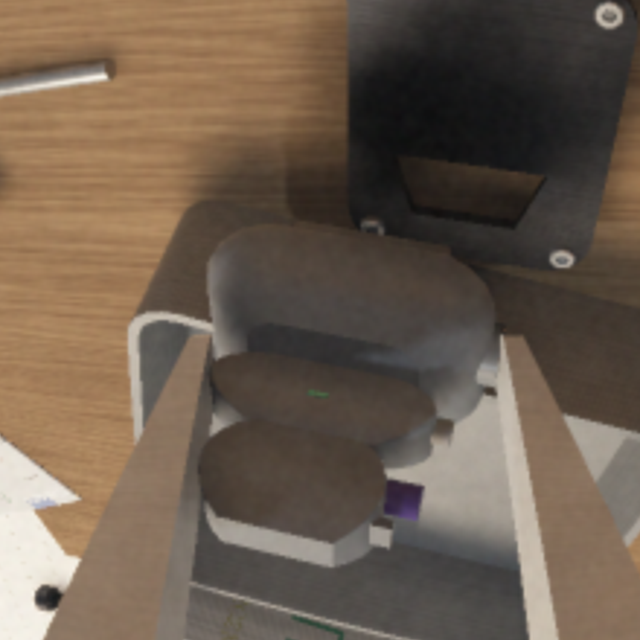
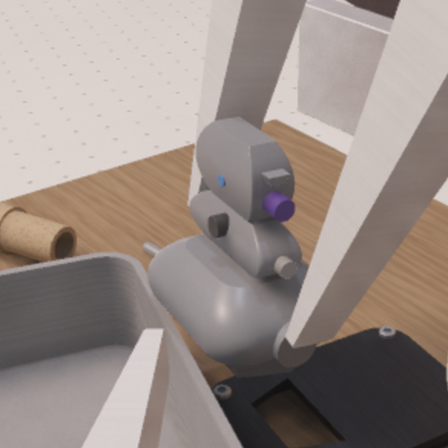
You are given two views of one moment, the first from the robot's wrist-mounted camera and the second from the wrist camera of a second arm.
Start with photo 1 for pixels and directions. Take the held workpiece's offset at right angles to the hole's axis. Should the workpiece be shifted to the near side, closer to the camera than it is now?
Yes

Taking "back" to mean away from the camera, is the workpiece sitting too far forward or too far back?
too far back

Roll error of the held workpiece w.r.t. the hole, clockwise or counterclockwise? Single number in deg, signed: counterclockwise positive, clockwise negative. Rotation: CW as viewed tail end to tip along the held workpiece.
0.0

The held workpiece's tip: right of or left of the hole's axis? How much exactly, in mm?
14.8 mm left

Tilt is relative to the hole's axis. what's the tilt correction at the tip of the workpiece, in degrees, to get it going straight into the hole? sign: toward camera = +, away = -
+1.6°

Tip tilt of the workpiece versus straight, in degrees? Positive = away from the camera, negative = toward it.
+1.6°

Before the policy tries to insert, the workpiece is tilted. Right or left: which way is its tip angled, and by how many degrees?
Right, 2.2 degrees

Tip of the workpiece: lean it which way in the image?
Left
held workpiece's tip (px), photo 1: x=373, y=259
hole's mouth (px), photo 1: x=466, y=194
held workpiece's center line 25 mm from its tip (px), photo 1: x=341, y=352
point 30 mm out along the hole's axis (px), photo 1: x=443, y=302
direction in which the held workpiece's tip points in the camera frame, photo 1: [0.24, -0.69, 0.68]
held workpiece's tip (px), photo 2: x=242, y=352
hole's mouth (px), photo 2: x=292, y=416
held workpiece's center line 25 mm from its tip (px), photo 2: x=242, y=275
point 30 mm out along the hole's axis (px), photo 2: x=295, y=330
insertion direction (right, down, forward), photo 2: [-0.03, 0.84, 0.55]
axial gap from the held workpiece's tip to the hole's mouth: 14.9 mm
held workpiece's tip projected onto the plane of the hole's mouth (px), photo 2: x=242, y=393
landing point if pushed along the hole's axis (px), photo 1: x=387, y=209
